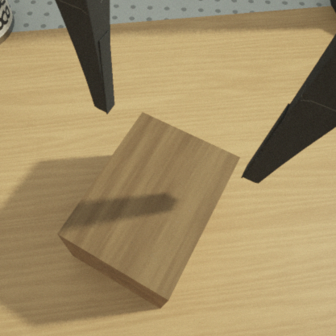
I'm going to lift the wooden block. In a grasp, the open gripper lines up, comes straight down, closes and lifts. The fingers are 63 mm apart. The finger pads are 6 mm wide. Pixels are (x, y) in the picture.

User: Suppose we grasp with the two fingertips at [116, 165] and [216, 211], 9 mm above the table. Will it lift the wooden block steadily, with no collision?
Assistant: Yes
